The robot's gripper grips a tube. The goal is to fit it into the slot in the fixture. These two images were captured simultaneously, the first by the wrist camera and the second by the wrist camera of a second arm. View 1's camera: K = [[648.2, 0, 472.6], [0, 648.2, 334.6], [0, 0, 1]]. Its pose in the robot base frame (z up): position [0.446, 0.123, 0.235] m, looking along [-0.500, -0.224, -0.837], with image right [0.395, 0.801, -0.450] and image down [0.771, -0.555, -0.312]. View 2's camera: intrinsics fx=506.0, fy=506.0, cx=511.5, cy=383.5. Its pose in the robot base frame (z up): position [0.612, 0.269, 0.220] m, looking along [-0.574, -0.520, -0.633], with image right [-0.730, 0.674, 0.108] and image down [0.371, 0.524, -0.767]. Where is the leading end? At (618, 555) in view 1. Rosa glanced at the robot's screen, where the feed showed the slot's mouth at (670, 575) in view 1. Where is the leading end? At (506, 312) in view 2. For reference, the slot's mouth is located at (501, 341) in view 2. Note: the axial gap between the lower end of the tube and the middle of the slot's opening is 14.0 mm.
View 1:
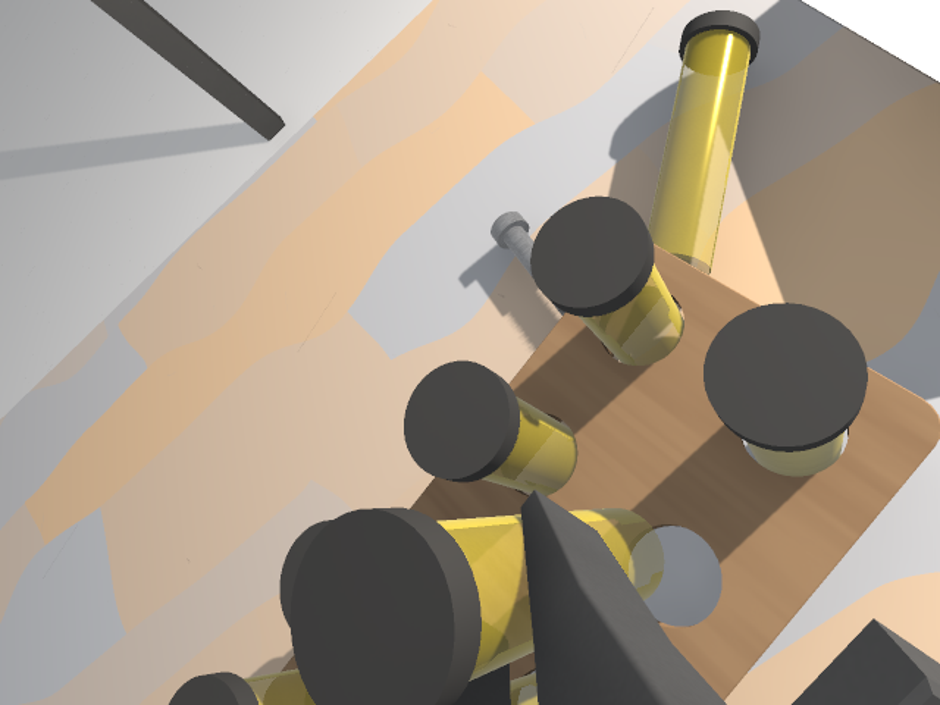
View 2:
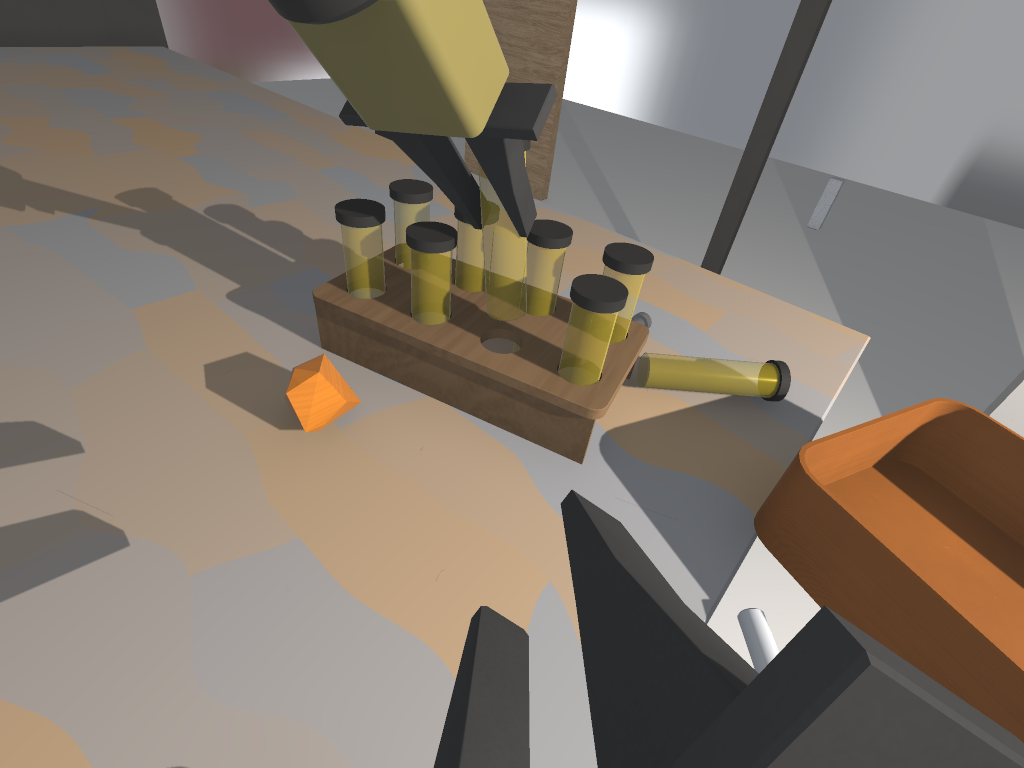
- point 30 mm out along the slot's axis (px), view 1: (645, 574)
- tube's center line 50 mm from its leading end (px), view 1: (530, 578)
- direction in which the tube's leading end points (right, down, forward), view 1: [0.53, 0.19, 0.82]
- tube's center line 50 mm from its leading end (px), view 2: (504, 231)
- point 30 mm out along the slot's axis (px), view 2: (506, 298)
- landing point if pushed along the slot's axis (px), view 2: (504, 331)
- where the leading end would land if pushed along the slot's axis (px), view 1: (631, 557)

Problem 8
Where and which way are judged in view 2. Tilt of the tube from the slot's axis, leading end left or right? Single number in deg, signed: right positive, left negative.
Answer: 8

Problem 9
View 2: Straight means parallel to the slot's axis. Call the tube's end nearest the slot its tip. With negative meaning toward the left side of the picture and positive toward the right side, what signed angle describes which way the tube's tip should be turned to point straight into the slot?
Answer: -8°

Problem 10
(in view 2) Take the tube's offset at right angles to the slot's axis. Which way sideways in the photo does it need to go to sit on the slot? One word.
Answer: left

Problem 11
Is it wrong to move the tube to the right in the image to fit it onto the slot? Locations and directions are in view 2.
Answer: Yes

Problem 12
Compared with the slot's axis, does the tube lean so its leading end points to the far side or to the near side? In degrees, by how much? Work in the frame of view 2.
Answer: near side, 3 deg

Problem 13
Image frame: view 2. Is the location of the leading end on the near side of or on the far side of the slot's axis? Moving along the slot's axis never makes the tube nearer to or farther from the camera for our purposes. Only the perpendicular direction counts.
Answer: far side

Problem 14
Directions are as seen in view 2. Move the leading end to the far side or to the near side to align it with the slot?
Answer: near side

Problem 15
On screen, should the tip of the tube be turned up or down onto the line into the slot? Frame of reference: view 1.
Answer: down
